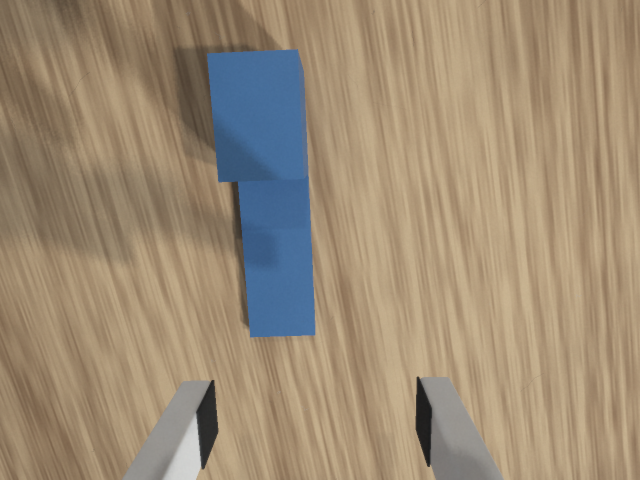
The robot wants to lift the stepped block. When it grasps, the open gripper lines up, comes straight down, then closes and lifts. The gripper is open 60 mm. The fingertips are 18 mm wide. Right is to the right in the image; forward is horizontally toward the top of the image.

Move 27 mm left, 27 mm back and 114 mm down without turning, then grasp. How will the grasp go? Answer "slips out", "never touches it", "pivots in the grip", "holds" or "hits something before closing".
holds
